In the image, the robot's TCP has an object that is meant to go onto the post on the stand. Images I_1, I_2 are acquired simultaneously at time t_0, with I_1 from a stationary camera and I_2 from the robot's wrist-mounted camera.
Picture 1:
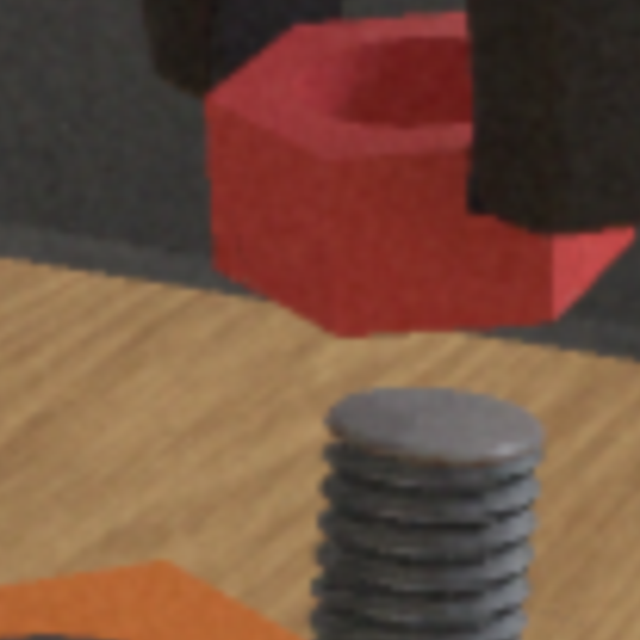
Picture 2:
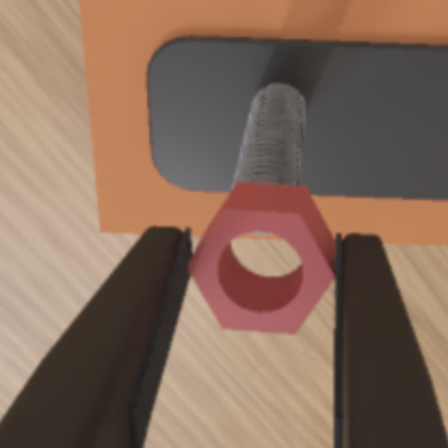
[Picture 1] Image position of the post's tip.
(435, 417)
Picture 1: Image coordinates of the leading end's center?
(423, 258)
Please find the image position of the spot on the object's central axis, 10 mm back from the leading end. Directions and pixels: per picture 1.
(418, 84)
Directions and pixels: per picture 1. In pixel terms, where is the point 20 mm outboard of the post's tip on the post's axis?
(468, 54)
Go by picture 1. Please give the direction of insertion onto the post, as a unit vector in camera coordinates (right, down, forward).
[-0.04, 0.95, 0.32]
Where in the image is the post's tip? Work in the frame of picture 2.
(262, 208)
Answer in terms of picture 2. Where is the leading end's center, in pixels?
(269, 239)
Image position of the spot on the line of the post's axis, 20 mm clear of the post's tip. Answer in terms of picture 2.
(248, 290)
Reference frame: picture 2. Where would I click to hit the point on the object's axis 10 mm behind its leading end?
(260, 272)
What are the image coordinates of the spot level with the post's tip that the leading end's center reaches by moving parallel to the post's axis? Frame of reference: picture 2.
(274, 208)
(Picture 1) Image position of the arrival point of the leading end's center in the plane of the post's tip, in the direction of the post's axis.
(410, 406)
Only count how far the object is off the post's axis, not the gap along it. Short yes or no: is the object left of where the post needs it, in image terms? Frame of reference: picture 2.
No
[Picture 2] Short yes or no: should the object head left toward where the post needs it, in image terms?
Yes
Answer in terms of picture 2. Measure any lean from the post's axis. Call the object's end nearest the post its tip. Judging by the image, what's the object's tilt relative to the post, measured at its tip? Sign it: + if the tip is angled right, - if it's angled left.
4°
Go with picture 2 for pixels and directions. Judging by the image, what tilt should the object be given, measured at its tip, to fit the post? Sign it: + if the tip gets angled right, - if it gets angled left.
-4°
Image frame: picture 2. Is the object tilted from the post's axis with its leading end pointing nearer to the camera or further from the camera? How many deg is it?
10 degrees further
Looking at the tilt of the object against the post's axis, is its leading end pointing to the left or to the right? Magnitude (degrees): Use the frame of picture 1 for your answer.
6 degrees right
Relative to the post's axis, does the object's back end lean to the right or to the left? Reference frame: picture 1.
left
